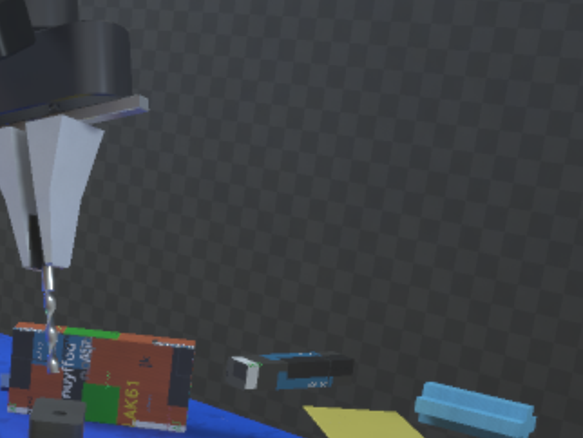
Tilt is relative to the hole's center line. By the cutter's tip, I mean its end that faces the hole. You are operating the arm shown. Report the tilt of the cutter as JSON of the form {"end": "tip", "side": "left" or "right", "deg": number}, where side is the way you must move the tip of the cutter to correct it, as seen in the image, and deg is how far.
{"end": "tip", "side": "left", "deg": 7.6}
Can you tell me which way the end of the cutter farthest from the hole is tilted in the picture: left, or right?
Left
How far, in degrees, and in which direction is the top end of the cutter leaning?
7.6° to the left
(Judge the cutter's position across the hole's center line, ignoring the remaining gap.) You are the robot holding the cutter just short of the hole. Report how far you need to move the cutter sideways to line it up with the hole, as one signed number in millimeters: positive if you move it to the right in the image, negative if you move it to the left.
+4.5 mm
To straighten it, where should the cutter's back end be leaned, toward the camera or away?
It should be leaned toward the camera.
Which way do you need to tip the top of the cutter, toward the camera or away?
toward
